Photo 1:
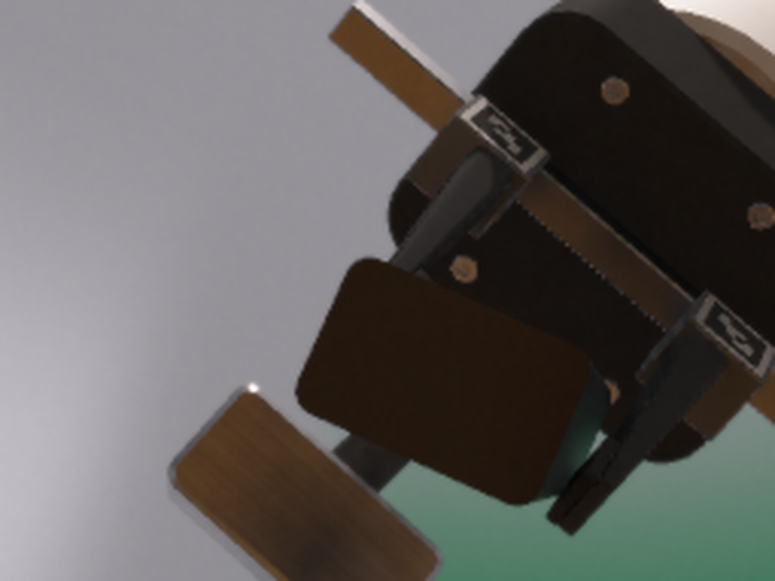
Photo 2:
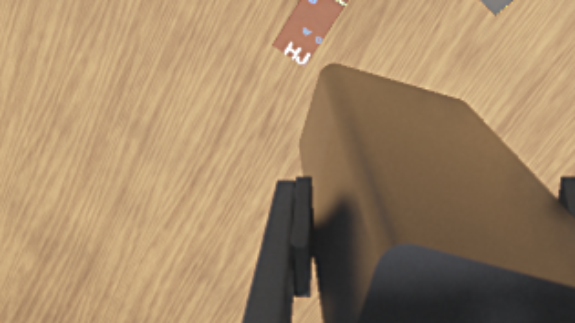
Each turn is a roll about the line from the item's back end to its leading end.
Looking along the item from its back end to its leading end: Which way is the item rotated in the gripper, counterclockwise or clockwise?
Clockwise
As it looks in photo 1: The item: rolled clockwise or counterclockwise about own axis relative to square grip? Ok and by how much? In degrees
Counterclockwise, 17°
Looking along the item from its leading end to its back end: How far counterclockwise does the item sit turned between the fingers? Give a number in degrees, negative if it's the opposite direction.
17
